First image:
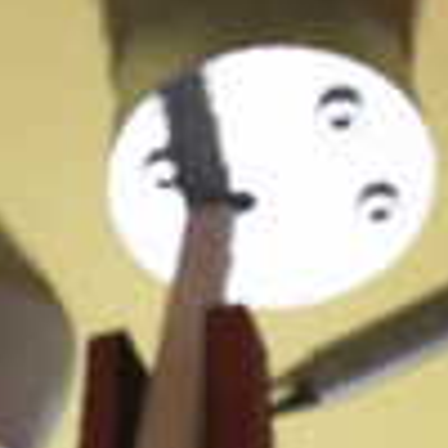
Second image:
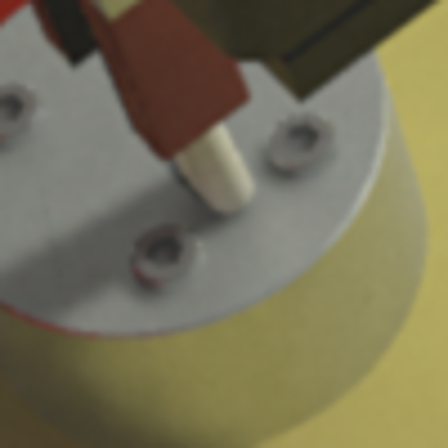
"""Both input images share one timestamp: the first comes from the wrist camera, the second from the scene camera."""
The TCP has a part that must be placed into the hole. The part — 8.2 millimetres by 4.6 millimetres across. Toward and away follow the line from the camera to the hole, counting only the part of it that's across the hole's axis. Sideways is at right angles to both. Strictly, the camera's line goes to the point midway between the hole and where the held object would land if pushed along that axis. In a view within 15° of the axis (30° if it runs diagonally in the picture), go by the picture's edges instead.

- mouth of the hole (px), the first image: (230, 206)
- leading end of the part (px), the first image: (210, 220)
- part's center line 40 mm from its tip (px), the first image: (175, 429)
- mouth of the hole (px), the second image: (202, 169)
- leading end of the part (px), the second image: (218, 178)
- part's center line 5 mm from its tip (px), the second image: (206, 156)
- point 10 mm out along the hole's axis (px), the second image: (181, 112)
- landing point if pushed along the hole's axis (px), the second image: (222, 187)
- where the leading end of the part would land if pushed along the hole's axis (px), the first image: (209, 212)

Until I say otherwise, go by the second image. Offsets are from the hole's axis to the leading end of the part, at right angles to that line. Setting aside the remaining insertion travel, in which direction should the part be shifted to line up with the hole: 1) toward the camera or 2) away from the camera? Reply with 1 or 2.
2

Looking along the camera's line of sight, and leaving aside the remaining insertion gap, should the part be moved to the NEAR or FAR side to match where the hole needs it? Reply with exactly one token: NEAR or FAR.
FAR

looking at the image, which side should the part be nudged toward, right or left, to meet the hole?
left

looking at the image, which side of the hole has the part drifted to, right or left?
right

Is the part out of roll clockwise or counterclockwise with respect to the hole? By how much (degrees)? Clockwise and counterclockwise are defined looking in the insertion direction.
clockwise, 4°

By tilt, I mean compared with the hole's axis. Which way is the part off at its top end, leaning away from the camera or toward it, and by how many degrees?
Toward the camera, 7°

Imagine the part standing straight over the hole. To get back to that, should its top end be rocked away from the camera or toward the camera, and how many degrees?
Away from the camera, 7 degrees.
